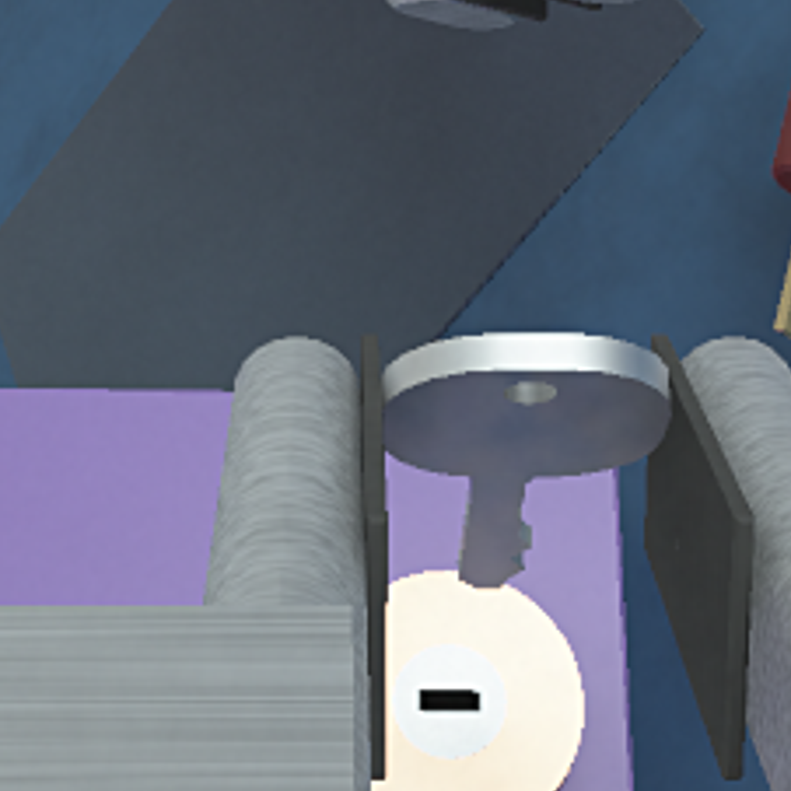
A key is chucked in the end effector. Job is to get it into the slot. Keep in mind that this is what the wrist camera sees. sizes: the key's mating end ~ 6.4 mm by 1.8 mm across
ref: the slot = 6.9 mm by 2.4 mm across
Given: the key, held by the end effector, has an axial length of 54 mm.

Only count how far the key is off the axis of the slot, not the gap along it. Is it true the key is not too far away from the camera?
No
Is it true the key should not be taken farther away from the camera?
Yes
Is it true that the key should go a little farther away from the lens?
No
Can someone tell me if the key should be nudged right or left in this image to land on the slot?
It should be nudged left.
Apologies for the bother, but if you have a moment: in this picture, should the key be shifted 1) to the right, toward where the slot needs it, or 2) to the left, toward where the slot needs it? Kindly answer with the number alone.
2
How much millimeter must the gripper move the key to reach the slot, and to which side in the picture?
1.8 mm to the left
